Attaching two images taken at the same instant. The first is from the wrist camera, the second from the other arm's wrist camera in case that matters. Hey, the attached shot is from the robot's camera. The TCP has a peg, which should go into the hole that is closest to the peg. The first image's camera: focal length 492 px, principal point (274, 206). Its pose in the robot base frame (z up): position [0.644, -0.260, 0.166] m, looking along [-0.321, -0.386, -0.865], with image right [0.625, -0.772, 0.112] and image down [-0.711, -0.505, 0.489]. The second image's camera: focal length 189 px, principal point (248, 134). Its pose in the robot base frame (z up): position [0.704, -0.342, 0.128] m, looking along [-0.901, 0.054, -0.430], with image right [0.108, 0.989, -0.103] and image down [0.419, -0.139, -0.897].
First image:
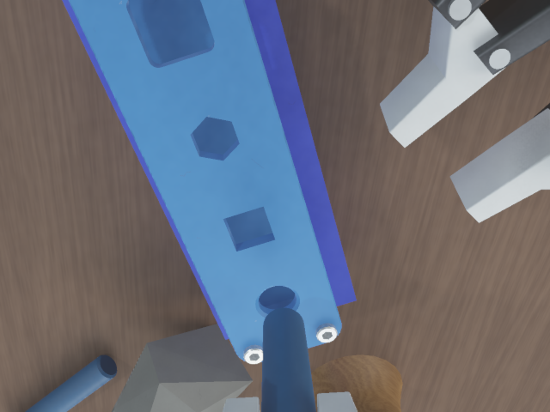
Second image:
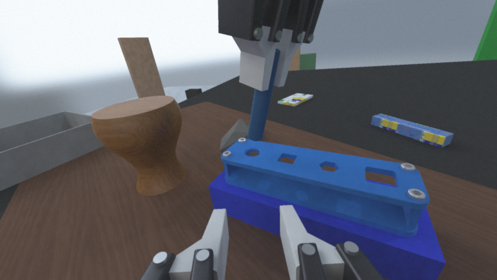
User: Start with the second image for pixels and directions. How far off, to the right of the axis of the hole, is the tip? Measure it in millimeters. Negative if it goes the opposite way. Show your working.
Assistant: Tip at (254, 137), hole at (252, 151)
Gap along the axis ≈ 13.6 mm
Pushed straight in, it lands at (256, 153)
Its miss has a component of 3.5 px to the right
Scale that way ≈ 1.28 px/mm
Offset = 3.5 / 1.28 = 2.7 mm
Answer: 2.7
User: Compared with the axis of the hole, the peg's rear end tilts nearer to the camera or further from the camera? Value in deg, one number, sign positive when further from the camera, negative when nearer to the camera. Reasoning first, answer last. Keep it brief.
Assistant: If it were straight, the peg would be seen about 63° from end-on
It's seen about 58° from end-on
Its rear end leans 63 - 58 = 5° nearer to the camera, so its tip points further from the camera
Answer: -5
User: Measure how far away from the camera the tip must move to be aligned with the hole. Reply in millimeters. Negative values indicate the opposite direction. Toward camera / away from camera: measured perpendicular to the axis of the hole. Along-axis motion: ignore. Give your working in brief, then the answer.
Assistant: The second image: tip at (254, 137), hole at (252, 151)
The first image: tip at (283, 324), hole at (277, 302)
Let g be the gap along the axis, d the offset away from the second image's camera, and s the offset to the right in the second image
s ≈ 2.8 mm
In the second image it looks 10.2 mm out along the axis: 0.86 g + 0.51 d - 0.01 s = 10.2
In the first image it looks 0.5 mm across the axis (right is positive): -0.79 d - 0.62 s = 0.5
Solving: g = 13.6 mm, d = -2.8 mm
Answer: 2.8
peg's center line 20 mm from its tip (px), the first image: (286, 367)
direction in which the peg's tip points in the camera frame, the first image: [-0.01, -0.27, 0.96]
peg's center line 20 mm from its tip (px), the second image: (259, 113)
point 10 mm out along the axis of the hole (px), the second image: (251, 140)
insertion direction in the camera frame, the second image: [0.10, 0.90, 0.43]
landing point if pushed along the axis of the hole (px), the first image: (277, 292)
